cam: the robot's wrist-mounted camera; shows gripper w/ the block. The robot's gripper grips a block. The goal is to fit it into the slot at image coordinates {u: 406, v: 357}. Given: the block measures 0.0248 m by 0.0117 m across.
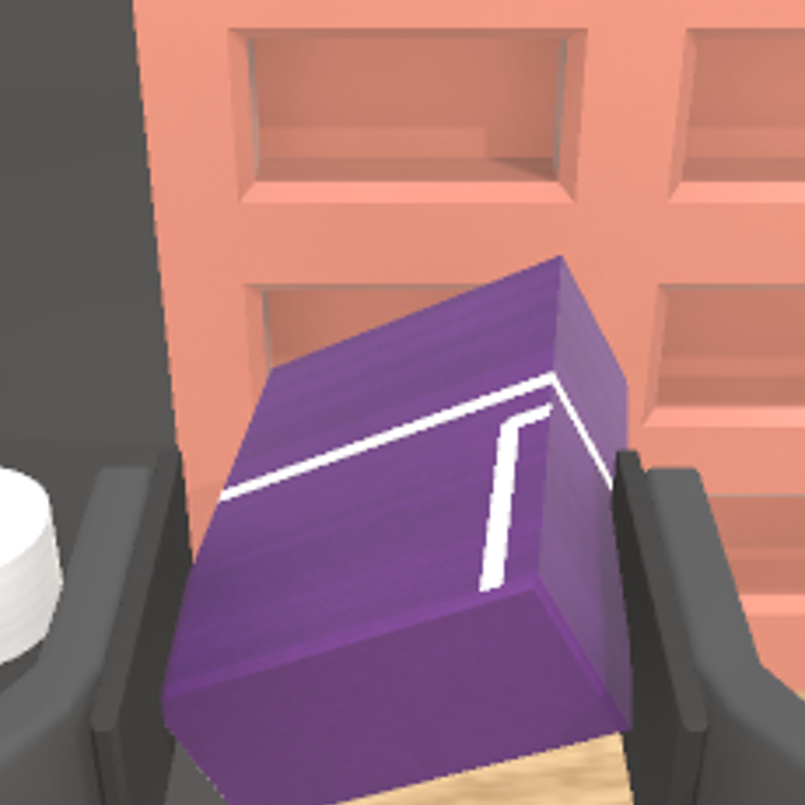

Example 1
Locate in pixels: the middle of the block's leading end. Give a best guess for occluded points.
(446, 371)
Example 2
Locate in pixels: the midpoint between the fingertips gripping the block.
(398, 537)
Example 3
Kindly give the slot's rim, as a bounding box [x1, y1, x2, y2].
[259, 297, 552, 415]
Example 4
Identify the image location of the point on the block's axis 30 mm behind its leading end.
(391, 652)
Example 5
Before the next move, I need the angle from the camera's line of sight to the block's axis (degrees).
34 degrees
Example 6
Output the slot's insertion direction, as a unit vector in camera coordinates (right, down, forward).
[0.00, -0.50, 0.86]
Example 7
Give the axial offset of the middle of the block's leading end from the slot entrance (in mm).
14 mm
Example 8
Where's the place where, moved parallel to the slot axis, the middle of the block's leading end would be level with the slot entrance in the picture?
(441, 281)
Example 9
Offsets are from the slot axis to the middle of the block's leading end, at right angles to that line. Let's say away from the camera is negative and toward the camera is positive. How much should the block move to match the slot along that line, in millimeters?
-8 mm
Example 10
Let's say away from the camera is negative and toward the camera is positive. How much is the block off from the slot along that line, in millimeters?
+8 mm
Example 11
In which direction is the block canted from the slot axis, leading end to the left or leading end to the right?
Right
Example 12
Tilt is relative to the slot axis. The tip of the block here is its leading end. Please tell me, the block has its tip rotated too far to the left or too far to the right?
Too far to the right.
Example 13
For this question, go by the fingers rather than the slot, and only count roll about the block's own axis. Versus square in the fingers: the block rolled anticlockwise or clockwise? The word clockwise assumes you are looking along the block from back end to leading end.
Anticlockwise
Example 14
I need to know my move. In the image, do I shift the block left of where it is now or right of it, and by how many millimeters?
Left of it, 3 mm
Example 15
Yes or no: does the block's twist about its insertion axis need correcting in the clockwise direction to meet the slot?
Yes
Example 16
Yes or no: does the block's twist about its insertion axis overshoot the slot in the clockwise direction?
No
